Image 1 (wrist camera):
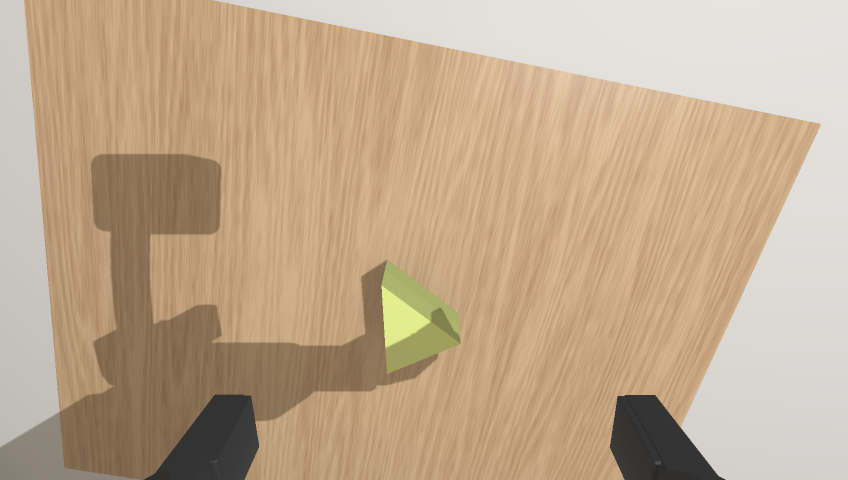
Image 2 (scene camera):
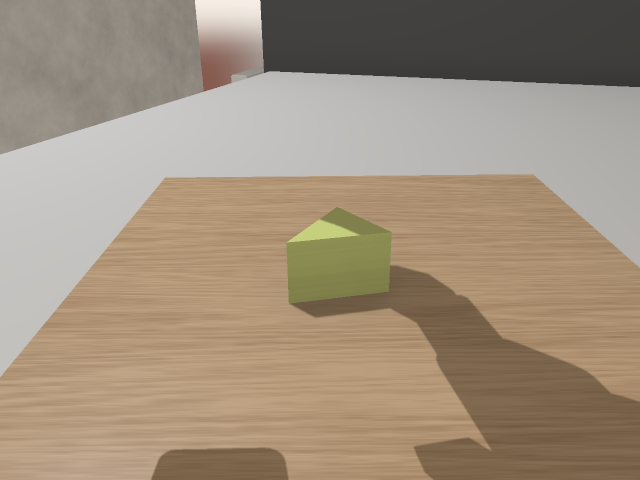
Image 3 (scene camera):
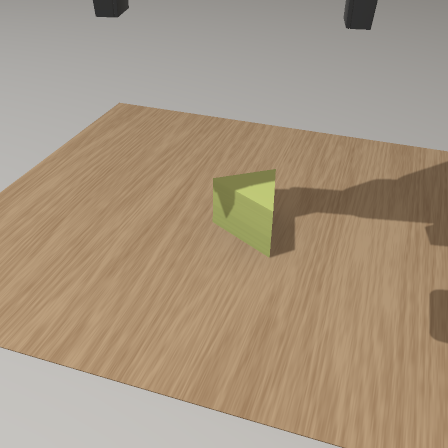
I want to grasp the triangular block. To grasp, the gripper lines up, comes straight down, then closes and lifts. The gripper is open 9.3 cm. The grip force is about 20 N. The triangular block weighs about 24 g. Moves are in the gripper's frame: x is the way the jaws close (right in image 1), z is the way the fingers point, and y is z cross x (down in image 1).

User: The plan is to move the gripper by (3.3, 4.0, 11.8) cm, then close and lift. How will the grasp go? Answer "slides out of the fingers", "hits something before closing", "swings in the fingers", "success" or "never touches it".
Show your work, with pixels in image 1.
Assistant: Open fingertips: (406, 324) and (588, 323)
Their height above the table: 1.3 cm
Way in: a finger hits the triangular block at (402, 357).
Answer: hits something before closing

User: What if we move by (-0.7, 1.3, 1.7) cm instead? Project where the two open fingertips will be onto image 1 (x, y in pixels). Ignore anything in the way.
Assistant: (255, 417) and (563, 418)

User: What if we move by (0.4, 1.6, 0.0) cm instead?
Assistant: (278, 467) and (621, 468)

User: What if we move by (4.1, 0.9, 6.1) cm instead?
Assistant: (419, 330) and (663, 330)
